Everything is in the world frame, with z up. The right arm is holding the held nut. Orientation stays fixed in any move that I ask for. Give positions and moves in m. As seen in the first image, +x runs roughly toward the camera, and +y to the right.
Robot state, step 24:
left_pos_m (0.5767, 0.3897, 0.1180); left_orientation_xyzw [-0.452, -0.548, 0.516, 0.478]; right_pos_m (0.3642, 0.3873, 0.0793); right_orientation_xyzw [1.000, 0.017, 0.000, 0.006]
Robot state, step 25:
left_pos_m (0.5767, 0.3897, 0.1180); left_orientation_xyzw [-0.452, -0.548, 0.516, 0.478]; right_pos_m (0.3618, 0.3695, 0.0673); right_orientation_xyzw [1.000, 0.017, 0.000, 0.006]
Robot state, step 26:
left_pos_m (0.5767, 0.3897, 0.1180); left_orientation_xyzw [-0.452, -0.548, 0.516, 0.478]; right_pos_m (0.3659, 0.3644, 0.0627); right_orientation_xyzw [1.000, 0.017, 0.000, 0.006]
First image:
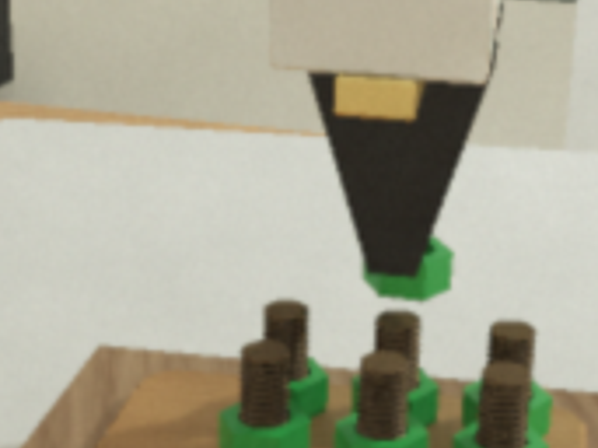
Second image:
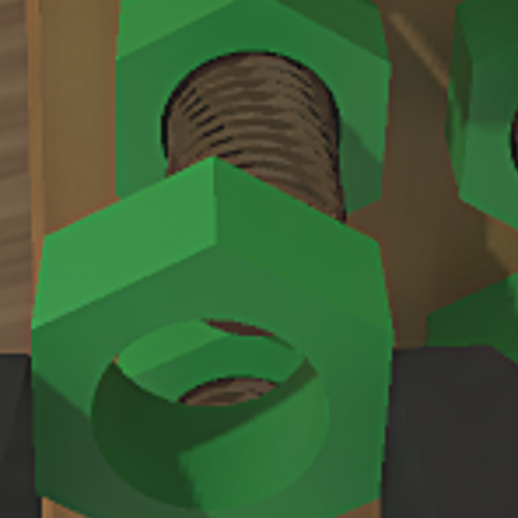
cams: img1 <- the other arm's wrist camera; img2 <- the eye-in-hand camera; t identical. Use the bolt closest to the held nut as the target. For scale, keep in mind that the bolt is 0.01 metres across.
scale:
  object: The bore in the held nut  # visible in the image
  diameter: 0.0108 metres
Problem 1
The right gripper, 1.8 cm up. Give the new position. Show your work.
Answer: Now at (0.3659, 0.3644, 0.0627)
Move by (0.0000, 0.0000, 0.0180)
x: 0.3659 + 0.0000 = 0.3659
y: 0.3644 + 0.0000 = 0.3644
z: 0.0627 + 0.0180 = 0.0807
Answer: (0.3659, 0.3644, 0.0807)
